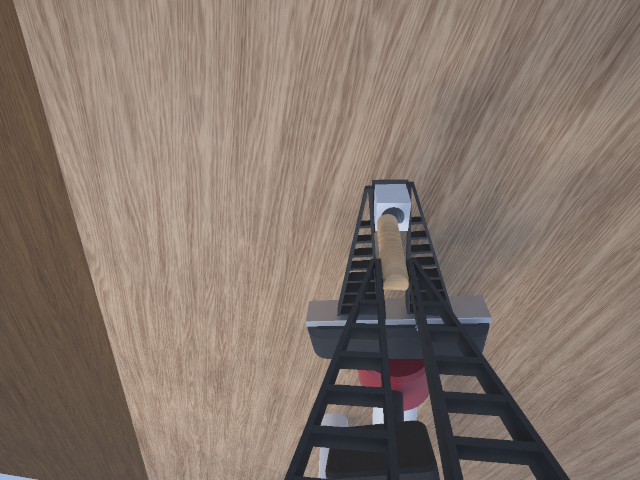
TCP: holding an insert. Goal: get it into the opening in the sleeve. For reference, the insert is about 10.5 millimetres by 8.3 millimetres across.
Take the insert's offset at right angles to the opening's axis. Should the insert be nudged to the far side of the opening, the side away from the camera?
No
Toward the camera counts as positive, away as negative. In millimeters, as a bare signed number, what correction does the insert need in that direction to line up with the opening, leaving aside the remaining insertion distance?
1
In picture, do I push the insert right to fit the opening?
Yes
